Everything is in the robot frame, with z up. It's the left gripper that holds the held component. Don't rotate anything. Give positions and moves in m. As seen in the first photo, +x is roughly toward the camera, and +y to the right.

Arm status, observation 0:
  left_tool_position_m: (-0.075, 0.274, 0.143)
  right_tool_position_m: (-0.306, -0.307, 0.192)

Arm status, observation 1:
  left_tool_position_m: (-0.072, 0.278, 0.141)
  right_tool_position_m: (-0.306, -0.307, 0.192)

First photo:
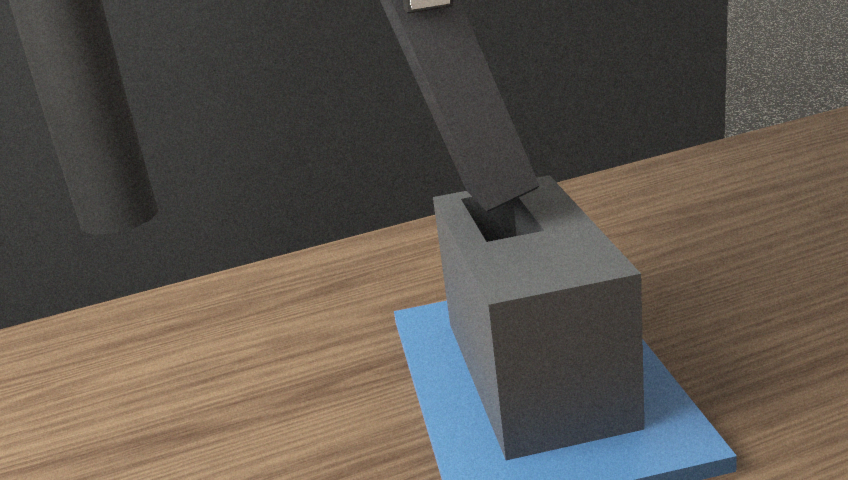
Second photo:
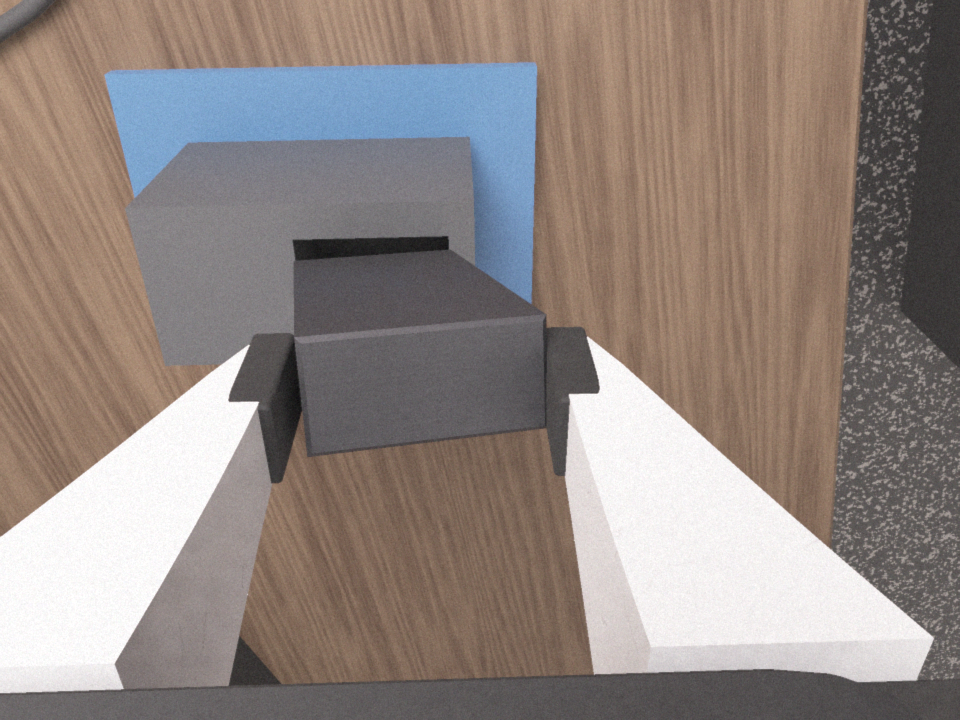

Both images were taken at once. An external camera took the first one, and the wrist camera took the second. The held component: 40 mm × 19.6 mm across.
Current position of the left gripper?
(-0.072, 0.278, 0.141)
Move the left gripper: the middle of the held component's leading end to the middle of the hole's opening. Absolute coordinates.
(-0.071, 0.277, 0.133)
